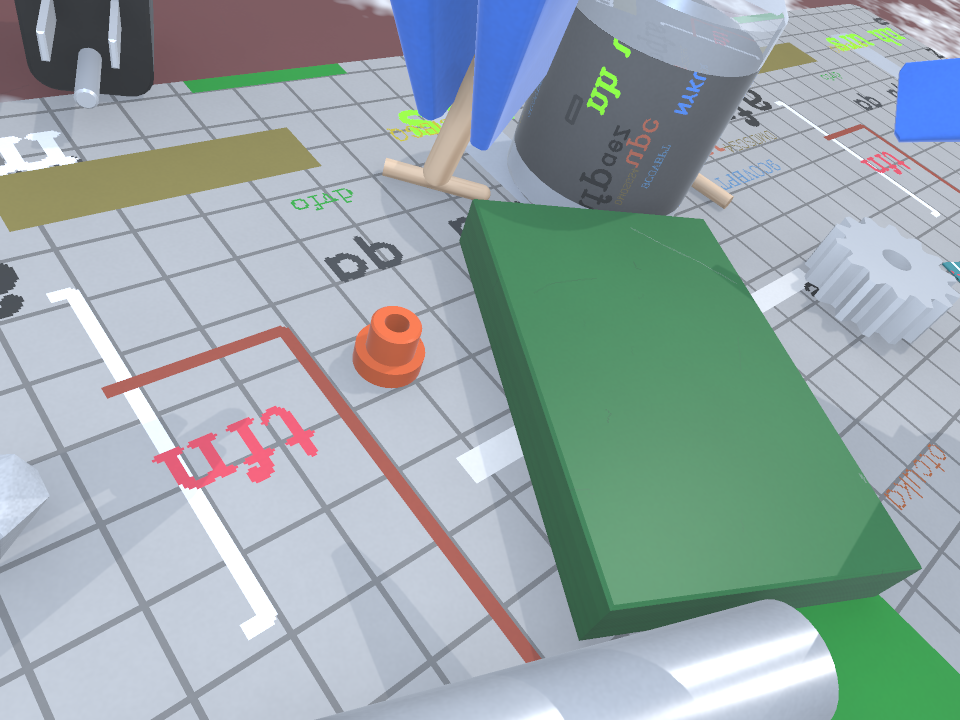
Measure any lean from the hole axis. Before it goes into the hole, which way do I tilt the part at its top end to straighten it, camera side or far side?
Far side
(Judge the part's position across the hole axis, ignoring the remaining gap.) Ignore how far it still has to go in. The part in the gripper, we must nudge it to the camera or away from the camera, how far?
To the camera, 0.8 mm.
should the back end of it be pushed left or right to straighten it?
left
